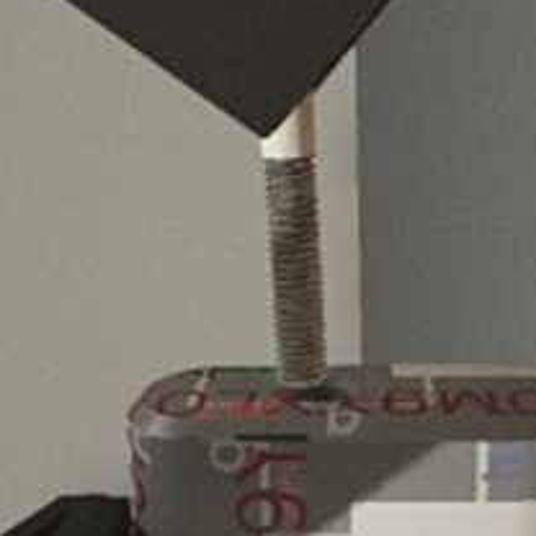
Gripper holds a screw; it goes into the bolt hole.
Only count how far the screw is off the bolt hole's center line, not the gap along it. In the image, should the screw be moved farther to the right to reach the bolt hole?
Yes
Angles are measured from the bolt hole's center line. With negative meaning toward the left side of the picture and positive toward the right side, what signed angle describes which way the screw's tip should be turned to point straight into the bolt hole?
-2.1°
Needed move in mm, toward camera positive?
-3 mm
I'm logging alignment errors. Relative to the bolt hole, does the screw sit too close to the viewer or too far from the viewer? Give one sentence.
It sits too close to the viewer.
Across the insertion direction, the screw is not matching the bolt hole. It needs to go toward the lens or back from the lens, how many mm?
Back from the lens, 3 mm.
